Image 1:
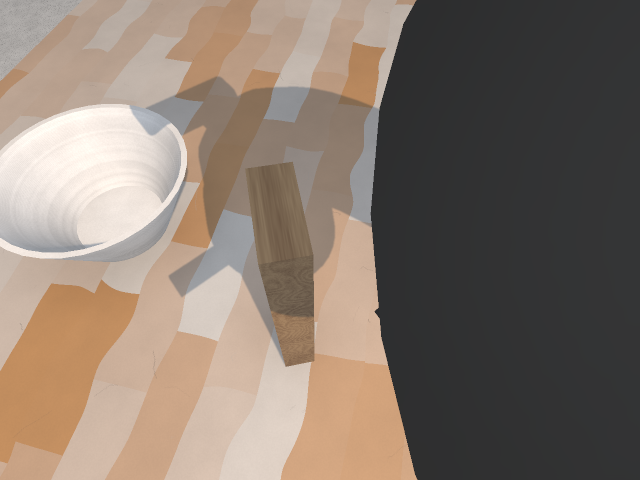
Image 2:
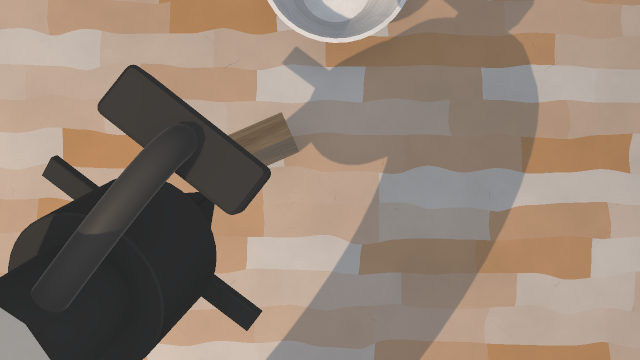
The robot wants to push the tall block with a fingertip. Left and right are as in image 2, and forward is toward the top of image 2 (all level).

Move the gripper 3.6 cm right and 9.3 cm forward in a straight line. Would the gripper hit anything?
No.
